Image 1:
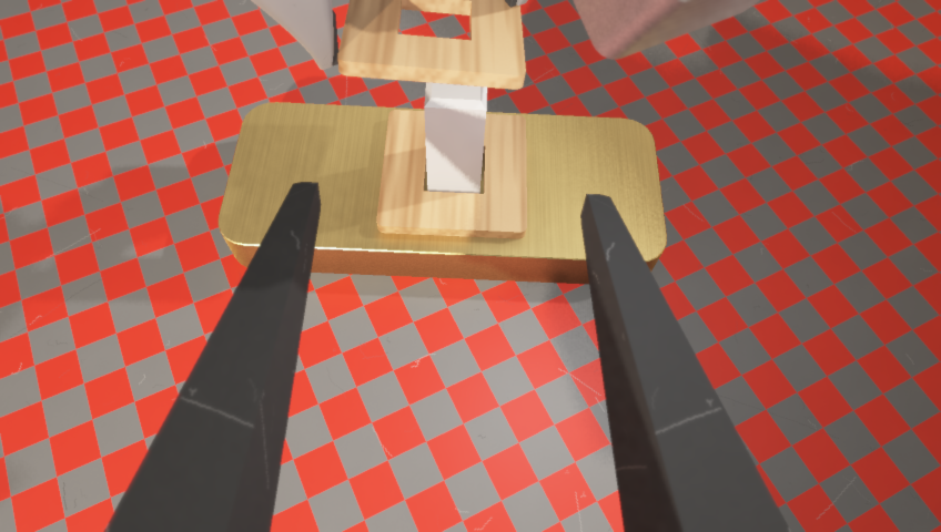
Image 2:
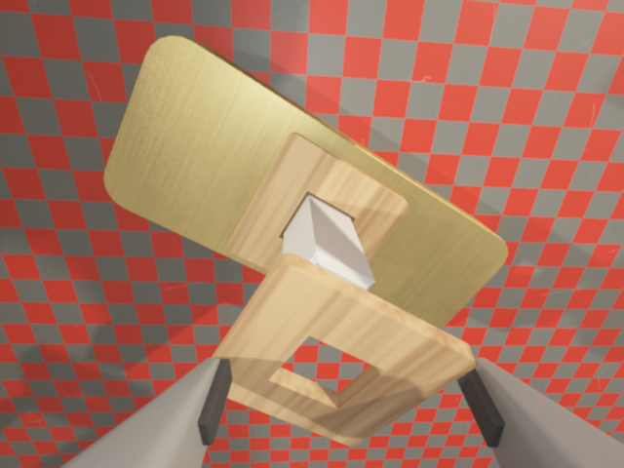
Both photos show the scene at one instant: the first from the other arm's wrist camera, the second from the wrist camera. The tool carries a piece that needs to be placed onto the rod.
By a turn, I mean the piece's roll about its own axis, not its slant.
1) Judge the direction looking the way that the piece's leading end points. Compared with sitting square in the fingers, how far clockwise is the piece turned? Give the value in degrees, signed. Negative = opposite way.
32
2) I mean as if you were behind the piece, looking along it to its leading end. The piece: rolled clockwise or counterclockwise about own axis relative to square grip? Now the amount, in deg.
clockwise, 32°
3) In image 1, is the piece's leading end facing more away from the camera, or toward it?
away
